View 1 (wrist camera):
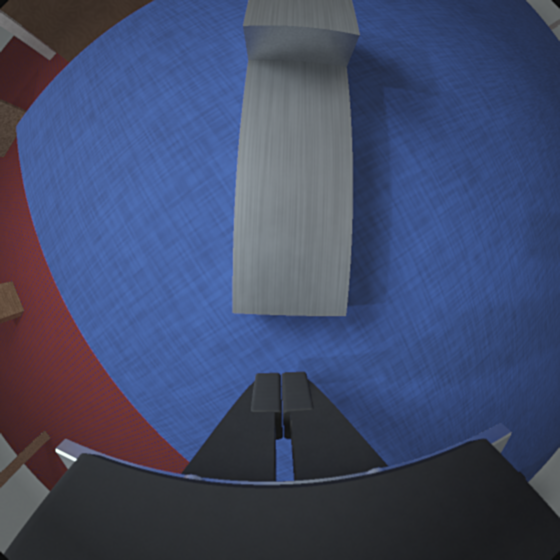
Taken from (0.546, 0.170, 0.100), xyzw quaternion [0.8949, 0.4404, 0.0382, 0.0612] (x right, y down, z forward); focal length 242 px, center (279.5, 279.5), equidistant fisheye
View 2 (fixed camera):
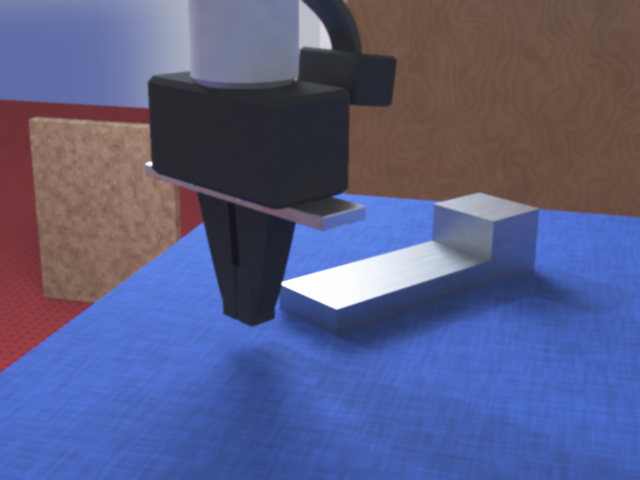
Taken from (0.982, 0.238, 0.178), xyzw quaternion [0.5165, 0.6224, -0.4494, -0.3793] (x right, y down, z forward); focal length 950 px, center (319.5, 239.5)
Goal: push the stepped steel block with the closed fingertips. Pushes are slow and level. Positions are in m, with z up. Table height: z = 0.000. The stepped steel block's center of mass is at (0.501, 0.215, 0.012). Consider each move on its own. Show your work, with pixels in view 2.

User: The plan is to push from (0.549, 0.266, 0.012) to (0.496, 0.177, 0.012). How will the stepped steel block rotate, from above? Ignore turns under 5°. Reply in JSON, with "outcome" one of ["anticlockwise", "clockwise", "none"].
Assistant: Center of mass: (435, 260)
Path: (537, 300) to (365, 253)
Looking along the push, its line passes 0.015 m left of the center of mass.
Pushing on the left turns it clockwise.
Answer: {"outcome": "clockwise"}

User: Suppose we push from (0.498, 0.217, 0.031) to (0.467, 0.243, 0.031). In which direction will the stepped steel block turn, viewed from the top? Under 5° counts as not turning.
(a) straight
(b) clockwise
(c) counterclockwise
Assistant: Center of mass: (435, 260)
Path: (440, 226) to (491, 212)
Looking along the push, its line passes 0.001 m left of the center of mass.
That leaves almost no lever to turn it.
Answer: a

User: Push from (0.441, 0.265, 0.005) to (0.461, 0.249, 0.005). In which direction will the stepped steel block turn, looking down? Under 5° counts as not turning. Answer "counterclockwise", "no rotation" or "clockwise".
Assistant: Center of mass: (435, 260)
Path: (528, 245) to (500, 254)
Looking along the push, its line passes 0.001 m left of the center of mass.
That leaves almost no lever to turn it.
Answer: no rotation
